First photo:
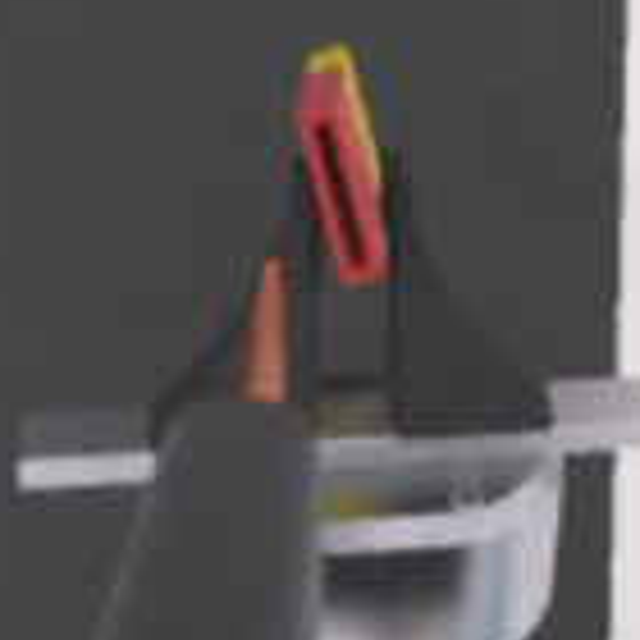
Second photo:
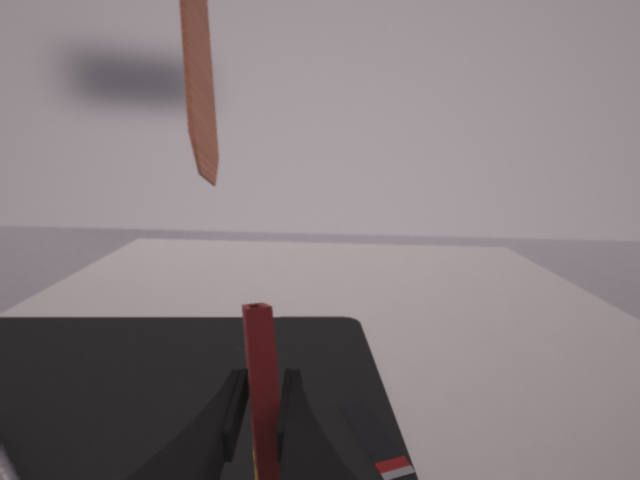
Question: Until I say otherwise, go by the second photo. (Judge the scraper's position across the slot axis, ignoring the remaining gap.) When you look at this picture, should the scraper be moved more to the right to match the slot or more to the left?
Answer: right
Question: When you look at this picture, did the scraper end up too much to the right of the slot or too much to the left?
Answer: left
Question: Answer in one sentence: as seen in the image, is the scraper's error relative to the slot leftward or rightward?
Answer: Its error is leftward.
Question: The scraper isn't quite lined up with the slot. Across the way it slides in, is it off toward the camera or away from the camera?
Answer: toward
